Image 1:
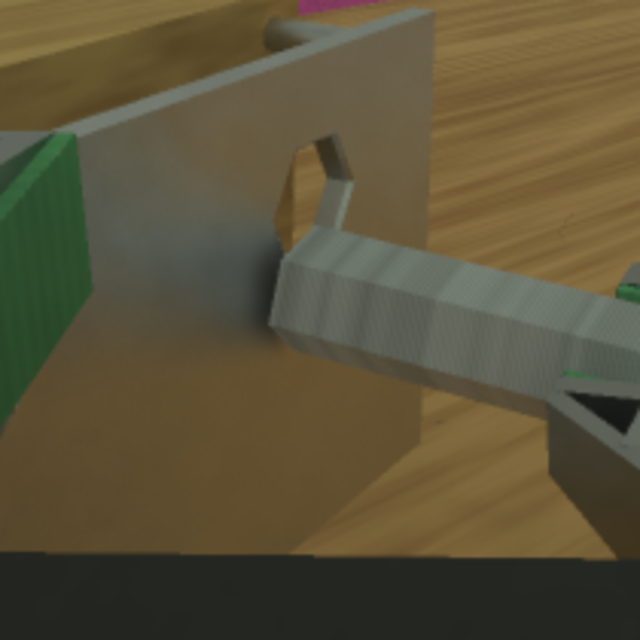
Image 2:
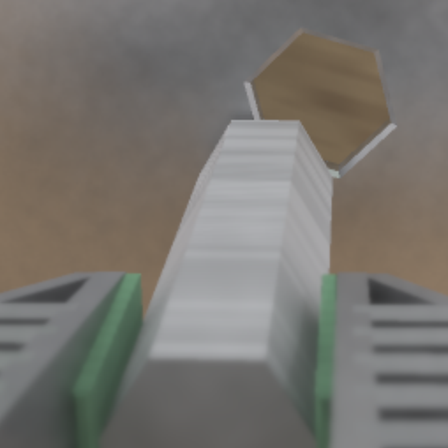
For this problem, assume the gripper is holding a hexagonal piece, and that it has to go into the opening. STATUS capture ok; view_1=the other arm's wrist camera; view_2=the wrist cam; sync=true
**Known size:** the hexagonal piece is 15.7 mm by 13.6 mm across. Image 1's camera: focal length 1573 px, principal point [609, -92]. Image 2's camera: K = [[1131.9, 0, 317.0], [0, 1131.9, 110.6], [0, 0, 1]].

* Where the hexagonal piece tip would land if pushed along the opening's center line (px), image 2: [266, 173]
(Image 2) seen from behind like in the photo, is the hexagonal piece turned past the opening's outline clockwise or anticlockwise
anticlockwise
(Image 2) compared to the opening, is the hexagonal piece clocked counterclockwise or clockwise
counterclockwise
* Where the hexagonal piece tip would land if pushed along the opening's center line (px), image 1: [296, 285]
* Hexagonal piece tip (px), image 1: [303, 286]
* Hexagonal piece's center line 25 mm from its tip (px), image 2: [248, 261]
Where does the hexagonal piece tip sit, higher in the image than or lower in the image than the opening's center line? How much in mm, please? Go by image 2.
8.4 mm lower
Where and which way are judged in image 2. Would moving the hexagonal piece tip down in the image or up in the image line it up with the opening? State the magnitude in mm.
8.4 mm up
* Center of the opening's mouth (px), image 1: [315, 201]
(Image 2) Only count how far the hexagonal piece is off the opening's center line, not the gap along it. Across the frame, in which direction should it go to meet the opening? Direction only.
right
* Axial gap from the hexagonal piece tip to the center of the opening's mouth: 1.1 mm
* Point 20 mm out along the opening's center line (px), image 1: [454, 229]
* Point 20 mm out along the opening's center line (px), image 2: [312, 147]
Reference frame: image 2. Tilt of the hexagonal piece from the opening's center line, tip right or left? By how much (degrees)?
0.9° left
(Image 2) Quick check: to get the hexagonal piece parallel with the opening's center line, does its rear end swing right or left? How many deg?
0.9° left
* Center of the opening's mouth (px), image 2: [320, 104]
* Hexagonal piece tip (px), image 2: [265, 175]
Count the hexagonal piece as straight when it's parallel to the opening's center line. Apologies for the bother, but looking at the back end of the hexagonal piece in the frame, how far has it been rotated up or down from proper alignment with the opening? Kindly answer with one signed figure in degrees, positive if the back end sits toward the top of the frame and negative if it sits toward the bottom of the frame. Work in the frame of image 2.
-2.9°
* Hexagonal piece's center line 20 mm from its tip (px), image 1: [445, 324]
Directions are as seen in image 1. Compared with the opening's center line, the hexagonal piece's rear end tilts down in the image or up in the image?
Down
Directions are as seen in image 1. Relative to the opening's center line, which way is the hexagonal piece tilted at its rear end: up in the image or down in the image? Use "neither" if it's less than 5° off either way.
neither
